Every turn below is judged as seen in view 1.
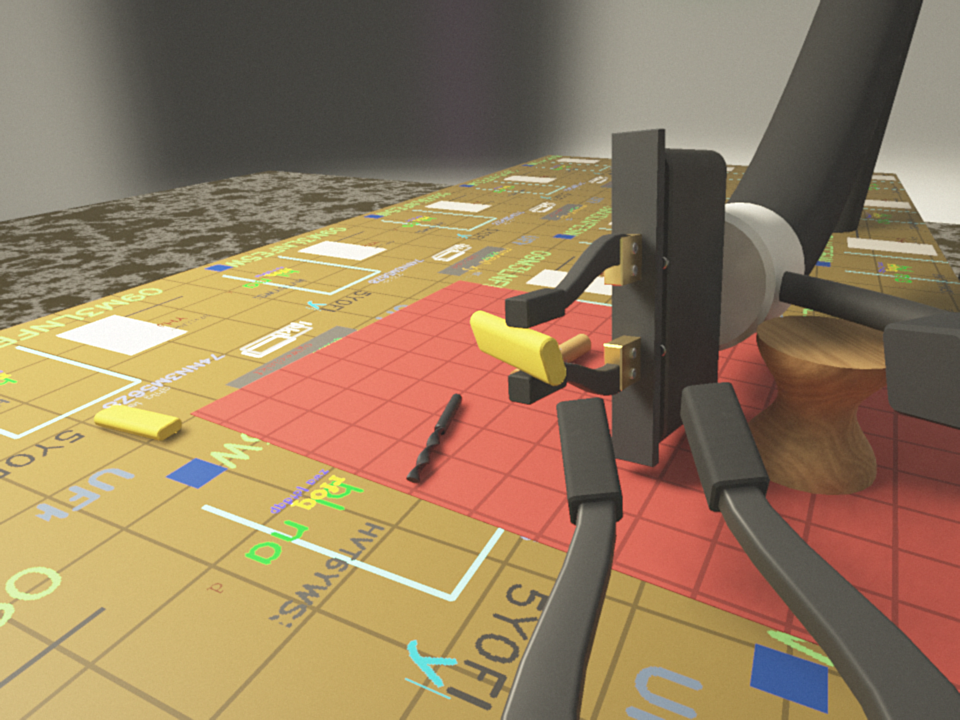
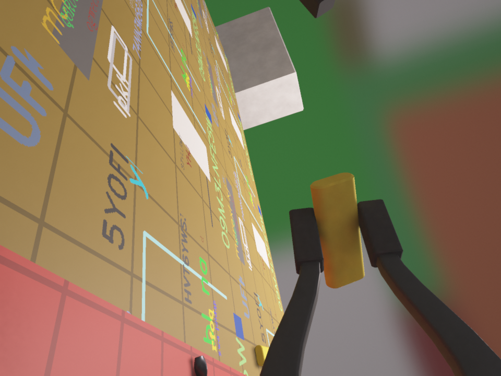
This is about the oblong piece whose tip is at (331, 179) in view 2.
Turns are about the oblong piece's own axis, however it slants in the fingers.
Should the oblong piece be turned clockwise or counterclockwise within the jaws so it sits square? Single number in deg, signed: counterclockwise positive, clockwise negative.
-19
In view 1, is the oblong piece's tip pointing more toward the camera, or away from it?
toward
